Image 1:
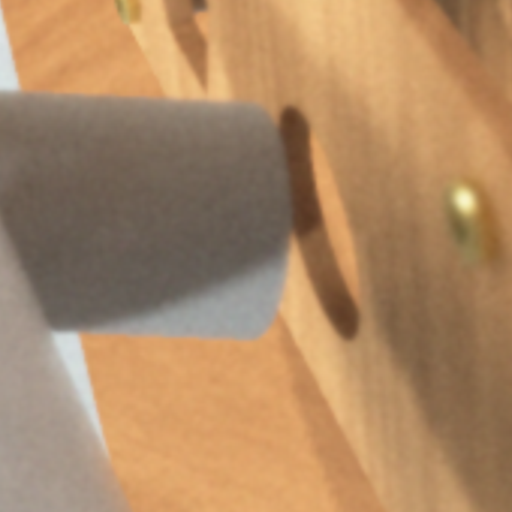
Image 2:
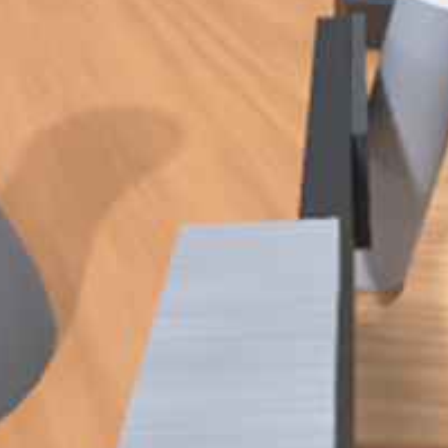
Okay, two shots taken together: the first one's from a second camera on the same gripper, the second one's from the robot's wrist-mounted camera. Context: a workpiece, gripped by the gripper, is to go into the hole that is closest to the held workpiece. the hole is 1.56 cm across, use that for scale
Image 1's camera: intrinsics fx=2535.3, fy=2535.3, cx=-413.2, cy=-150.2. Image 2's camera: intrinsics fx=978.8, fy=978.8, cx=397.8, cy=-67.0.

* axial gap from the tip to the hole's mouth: 4.3 mm
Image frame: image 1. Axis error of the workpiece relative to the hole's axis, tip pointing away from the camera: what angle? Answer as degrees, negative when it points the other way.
8
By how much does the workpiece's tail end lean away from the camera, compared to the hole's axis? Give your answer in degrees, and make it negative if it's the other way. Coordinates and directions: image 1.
-8
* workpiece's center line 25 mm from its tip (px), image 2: (403, 138)
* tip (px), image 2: (366, 260)
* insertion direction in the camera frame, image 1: [0.98, -0.21, -0.02]
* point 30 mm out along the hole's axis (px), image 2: (356, 131)
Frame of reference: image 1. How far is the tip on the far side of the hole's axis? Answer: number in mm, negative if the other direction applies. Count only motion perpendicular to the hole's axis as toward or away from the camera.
-0.3
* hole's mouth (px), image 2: (361, 282)
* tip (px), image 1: (250, 220)
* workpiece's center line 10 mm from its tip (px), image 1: (99, 213)
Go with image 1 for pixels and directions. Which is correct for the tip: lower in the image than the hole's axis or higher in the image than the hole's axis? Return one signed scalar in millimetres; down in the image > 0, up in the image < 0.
-1.0
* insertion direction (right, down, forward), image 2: [0.02, 0.95, 0.30]
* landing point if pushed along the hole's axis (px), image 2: (367, 281)
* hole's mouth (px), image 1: (317, 222)
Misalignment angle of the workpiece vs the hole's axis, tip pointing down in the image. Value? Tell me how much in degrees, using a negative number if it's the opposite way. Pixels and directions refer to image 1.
14
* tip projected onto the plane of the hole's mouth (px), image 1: (314, 206)
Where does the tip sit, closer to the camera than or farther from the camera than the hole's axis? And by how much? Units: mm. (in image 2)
0.2 mm farther
